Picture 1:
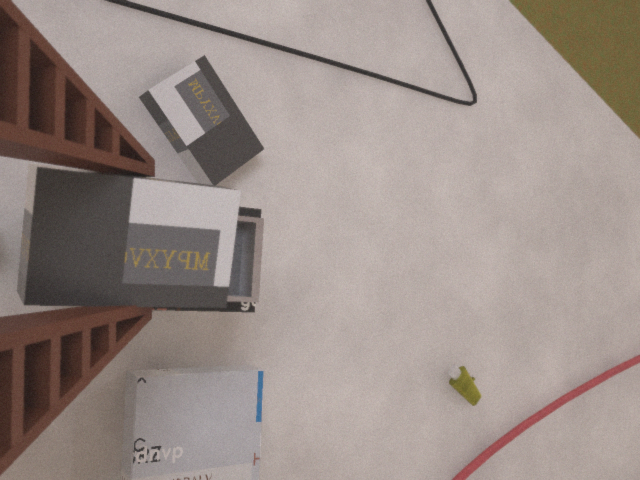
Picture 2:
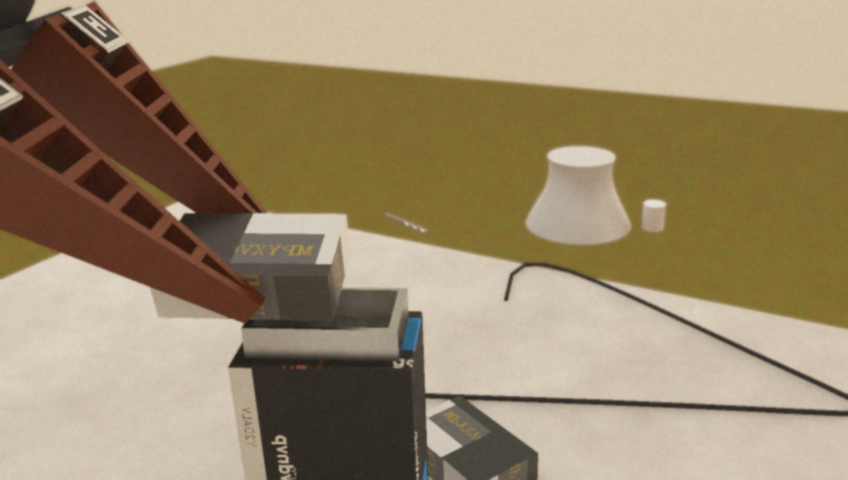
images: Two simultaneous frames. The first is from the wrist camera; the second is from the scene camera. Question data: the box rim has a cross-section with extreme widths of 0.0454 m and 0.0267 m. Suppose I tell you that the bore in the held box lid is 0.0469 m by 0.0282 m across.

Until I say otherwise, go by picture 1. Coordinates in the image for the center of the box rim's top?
(193, 255)

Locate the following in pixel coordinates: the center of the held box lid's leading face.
(124, 234)

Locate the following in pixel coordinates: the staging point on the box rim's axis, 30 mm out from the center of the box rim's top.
(233, 255)

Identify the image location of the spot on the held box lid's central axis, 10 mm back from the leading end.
(134, 240)

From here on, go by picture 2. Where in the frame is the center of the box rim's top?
(327, 307)

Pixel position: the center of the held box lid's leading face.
(259, 285)

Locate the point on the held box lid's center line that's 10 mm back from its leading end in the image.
(254, 258)

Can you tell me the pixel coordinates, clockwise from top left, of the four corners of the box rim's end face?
(266, 286), (407, 288), (397, 331), (240, 328)

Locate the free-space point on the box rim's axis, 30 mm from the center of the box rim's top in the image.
(319, 214)

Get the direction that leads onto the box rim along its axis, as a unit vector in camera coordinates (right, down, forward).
[0.03, 0.92, 0.40]

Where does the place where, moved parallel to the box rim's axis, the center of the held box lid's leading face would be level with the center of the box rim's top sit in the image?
(260, 299)

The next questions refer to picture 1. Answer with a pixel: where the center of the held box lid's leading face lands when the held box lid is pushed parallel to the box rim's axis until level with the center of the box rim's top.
(120, 235)

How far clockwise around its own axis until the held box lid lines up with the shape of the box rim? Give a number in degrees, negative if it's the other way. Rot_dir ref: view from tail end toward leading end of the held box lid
0.7

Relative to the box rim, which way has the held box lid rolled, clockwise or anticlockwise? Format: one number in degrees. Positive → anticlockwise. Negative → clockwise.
0.7

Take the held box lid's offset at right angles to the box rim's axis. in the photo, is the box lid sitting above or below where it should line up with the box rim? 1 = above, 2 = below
1

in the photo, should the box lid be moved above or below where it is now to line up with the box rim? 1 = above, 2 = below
2

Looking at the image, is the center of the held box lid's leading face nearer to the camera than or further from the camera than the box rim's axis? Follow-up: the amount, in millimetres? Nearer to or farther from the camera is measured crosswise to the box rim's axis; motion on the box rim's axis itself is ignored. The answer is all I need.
21.3 mm nearer

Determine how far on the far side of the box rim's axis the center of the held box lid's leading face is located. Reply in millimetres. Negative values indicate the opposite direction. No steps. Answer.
-21.3

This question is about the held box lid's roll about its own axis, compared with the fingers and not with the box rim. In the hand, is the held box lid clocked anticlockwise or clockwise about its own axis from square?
Clockwise

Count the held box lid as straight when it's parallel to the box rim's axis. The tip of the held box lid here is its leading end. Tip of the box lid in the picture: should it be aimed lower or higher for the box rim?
lower

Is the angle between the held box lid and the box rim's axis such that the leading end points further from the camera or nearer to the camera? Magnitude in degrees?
0.4° further

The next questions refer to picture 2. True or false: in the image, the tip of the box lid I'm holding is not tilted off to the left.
True

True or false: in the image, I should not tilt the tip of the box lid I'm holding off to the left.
False

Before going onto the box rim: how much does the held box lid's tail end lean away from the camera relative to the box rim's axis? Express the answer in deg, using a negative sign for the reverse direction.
-9.5
